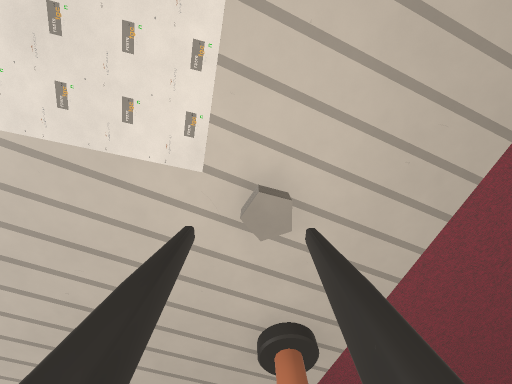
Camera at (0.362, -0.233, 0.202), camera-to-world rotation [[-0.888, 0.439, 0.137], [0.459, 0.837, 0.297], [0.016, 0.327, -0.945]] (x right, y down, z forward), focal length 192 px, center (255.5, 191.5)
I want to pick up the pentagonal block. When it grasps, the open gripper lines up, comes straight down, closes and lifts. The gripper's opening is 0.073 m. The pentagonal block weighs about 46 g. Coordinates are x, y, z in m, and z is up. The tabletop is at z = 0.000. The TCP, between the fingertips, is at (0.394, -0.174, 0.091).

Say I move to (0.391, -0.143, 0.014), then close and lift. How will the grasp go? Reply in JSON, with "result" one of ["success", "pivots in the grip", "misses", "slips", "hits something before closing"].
{"result": "success"}

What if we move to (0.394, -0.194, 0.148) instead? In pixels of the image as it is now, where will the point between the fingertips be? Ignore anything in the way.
(221, 275)

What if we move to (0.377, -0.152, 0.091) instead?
(288, 248)

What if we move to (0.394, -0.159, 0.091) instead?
(260, 250)

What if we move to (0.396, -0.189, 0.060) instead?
(240, 198)

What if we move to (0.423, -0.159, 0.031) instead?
(232, 225)

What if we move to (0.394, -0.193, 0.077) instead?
(237, 201)

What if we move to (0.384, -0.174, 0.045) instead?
(261, 201)

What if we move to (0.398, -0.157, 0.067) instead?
(256, 236)
